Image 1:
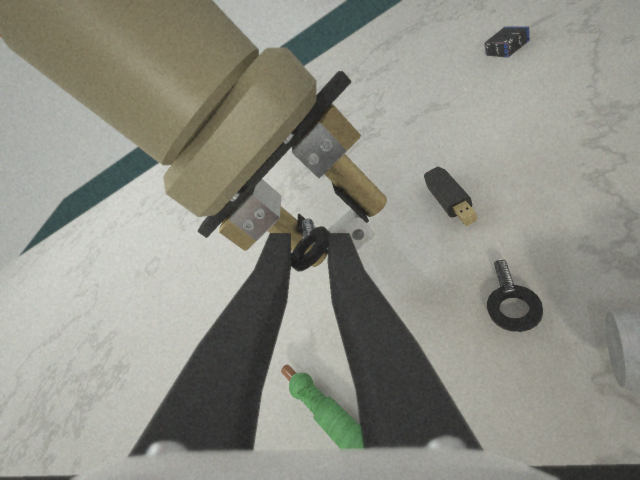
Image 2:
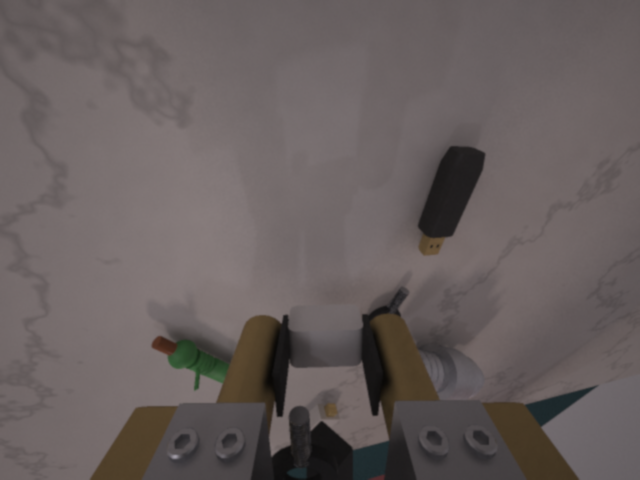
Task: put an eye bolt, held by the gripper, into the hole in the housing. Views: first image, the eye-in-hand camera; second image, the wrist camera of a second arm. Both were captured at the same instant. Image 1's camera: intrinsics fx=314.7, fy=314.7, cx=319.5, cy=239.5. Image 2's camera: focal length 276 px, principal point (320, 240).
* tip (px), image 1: (308, 223)
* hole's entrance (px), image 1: (358, 234)
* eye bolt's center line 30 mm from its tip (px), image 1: (310, 253)
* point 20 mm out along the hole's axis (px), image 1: (364, 253)
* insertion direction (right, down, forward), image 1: [-0.03, -0.44, 0.90]
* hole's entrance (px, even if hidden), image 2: (340, 355)
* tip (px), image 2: (299, 414)
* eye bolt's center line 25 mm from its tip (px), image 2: (302, 472)
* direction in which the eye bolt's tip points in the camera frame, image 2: [-0.02, -0.94, -0.35]
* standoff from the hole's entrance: 0.2 mm
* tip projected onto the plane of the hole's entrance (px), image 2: (298, 414)
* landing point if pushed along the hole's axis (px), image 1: (308, 223)
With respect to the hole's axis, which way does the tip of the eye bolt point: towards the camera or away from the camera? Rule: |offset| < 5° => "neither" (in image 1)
neither
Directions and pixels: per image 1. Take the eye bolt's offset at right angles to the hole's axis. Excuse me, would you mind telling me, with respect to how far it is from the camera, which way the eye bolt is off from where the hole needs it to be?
Too near the camera
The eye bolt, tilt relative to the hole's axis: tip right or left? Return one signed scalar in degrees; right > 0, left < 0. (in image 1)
-2
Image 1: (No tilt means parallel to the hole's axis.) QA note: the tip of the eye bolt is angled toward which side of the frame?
Left
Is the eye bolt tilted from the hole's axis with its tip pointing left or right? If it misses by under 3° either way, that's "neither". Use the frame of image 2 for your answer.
neither
